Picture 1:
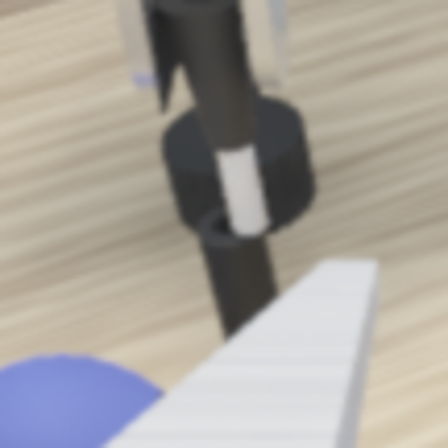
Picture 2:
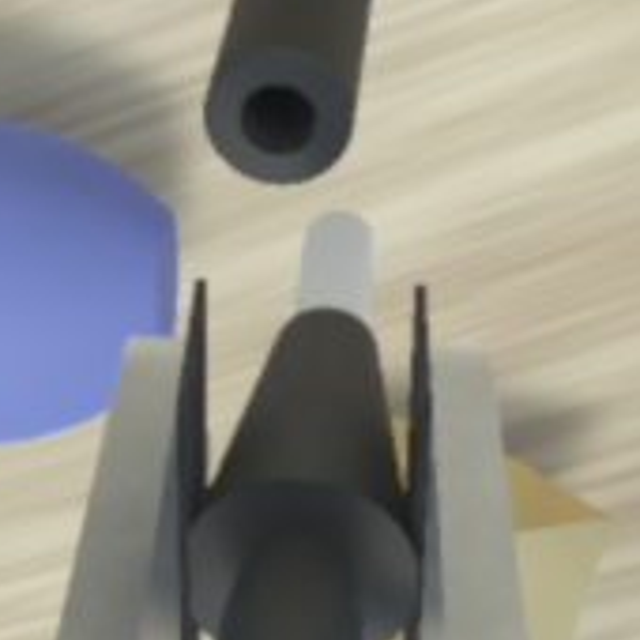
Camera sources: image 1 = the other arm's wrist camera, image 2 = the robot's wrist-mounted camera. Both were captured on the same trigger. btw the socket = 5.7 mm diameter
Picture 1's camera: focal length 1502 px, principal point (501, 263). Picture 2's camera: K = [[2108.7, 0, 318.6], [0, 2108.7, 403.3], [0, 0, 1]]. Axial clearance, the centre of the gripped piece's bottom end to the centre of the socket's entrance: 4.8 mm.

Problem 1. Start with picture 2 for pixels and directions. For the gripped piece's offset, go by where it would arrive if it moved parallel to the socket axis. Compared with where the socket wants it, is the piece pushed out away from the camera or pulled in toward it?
Pushed out
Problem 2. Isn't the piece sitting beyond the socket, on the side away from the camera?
Yes
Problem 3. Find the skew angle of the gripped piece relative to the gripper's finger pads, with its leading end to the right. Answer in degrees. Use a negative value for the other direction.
2.6
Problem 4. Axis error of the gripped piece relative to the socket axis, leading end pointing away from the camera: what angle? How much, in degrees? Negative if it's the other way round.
1.9
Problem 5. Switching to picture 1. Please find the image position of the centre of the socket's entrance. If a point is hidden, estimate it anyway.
(229, 224)
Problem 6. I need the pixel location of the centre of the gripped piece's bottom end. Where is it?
(250, 225)
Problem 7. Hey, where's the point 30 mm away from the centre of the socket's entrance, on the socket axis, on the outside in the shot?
(191, 70)
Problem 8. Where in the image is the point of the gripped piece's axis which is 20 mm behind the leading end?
(228, 119)
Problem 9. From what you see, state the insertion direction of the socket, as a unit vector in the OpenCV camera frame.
[0.07, 0.77, 0.64]
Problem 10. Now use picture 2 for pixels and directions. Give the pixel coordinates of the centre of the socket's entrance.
(278, 120)
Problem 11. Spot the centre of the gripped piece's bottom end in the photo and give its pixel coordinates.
(340, 241)
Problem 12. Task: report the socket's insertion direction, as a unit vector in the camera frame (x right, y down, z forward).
[0.08, -0.55, 0.83]
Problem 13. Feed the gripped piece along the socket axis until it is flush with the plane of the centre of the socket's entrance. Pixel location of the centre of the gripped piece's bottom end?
(344, 210)
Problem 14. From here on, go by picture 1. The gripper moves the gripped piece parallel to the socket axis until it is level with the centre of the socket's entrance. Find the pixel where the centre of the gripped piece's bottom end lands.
(255, 248)
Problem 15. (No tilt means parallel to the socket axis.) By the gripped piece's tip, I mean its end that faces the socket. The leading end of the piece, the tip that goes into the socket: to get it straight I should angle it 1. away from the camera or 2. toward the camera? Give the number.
1
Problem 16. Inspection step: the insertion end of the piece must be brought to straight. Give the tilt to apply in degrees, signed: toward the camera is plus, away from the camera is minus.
-1.7°
